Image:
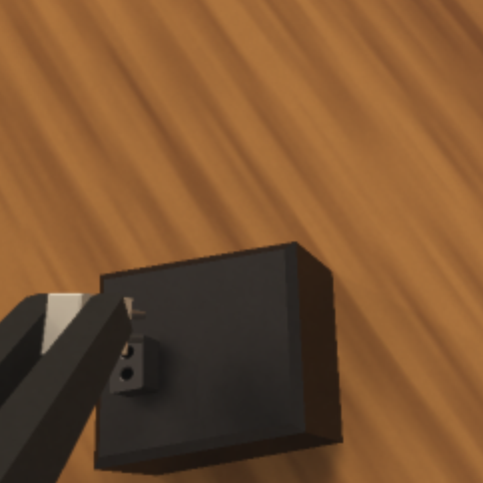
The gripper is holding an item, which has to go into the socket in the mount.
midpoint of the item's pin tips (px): (140, 327)
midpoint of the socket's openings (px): (126, 363)
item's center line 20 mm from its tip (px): (70, 324)
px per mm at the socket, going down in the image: 6.6
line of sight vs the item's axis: 25 deg
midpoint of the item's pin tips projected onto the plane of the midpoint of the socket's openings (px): (172, 339)
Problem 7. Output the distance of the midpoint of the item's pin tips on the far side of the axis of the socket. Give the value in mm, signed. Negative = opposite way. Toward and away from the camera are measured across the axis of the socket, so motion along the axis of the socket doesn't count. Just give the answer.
-5.4
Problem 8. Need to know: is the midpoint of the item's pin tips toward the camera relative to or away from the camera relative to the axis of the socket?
toward
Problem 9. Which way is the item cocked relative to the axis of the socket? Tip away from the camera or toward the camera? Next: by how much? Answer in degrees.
away, 5 deg
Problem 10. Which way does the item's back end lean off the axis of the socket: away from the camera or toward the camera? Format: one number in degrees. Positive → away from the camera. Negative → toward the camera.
-5
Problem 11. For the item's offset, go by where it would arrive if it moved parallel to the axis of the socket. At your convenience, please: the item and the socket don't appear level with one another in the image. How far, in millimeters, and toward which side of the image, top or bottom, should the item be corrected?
Toward the bottom, 5.7 mm
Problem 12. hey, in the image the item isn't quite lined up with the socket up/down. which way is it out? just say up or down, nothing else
up
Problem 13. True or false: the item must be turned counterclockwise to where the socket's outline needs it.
True
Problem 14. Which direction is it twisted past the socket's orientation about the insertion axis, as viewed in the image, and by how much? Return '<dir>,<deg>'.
clockwise,10
